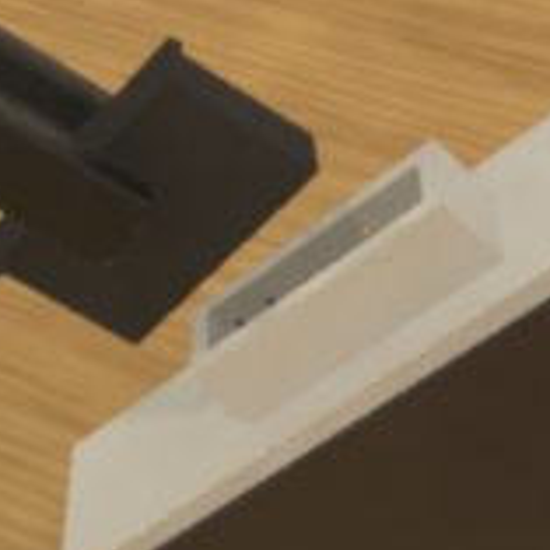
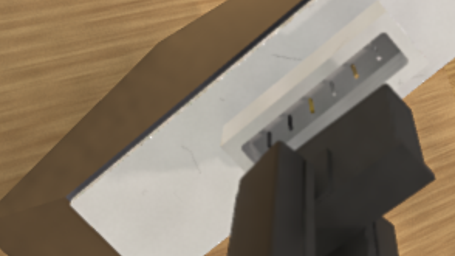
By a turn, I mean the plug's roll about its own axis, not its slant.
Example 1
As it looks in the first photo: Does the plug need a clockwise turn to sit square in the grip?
no
